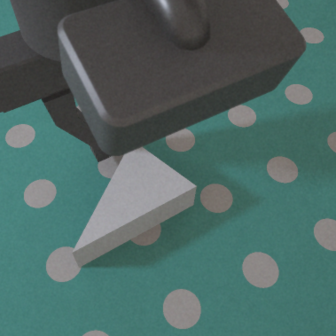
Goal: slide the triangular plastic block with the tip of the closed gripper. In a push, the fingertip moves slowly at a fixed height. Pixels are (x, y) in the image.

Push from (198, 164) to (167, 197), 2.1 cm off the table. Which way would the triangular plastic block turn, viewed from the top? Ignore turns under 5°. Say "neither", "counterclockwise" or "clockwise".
clockwise
